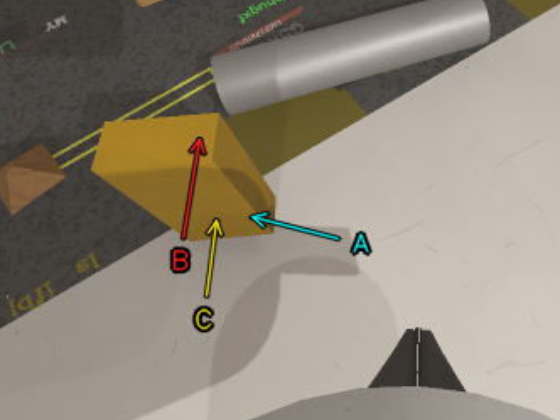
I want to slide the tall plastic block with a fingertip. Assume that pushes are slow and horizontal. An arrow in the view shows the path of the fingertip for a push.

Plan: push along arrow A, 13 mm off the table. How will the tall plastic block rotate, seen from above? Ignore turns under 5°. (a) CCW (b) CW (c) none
c

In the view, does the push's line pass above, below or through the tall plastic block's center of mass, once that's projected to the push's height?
Through it

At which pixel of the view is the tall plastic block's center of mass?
(202, 186)

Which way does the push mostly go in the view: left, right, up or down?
left
